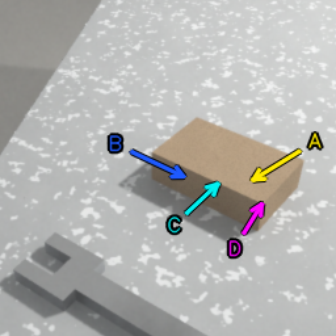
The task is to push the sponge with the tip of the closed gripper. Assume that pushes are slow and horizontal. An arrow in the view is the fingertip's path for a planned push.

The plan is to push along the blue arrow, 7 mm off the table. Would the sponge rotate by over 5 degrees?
Yes.
